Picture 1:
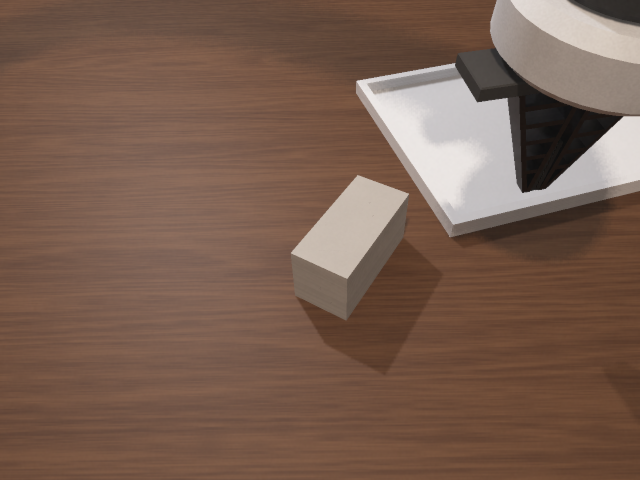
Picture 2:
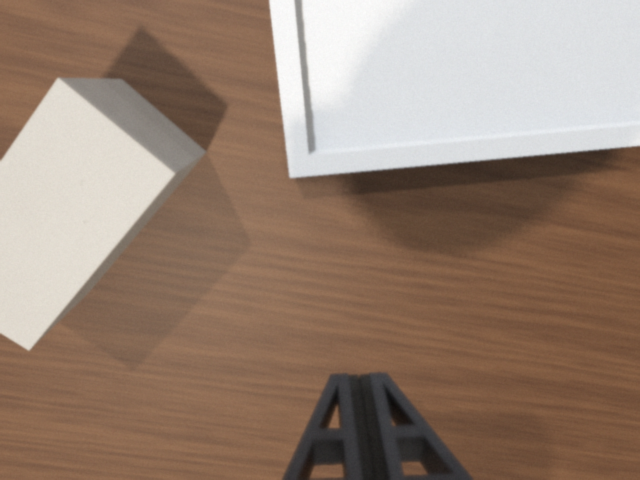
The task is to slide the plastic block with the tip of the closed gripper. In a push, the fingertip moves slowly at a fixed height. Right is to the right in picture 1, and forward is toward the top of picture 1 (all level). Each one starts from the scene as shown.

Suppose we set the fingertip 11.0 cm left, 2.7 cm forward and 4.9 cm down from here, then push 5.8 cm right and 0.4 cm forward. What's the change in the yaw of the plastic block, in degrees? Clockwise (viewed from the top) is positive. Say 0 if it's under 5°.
41

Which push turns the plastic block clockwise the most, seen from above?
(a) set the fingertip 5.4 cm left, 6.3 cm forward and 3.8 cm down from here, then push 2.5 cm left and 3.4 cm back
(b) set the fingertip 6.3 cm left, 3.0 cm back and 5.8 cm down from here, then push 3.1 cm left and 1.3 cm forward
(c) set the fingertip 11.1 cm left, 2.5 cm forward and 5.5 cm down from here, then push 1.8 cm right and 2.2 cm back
(b)

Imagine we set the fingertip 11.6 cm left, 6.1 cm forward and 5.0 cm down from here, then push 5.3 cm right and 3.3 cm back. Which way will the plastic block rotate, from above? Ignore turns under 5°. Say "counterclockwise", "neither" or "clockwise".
clockwise

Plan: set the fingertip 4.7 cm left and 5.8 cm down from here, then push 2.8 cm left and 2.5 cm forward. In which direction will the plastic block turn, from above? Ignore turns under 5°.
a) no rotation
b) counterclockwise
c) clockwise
b

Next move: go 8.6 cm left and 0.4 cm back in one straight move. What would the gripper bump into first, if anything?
Nothing

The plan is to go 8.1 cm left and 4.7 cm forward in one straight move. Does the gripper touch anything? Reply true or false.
false

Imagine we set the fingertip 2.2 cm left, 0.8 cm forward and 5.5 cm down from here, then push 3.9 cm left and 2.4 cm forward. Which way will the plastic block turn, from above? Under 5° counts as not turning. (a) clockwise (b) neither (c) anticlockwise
c

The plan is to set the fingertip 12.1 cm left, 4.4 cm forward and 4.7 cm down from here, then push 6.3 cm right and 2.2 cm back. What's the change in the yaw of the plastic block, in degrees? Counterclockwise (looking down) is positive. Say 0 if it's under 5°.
-48

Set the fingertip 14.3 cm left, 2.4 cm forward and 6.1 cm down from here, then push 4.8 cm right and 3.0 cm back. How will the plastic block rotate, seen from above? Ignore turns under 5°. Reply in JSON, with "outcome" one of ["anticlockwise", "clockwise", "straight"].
{"outcome": "anticlockwise"}
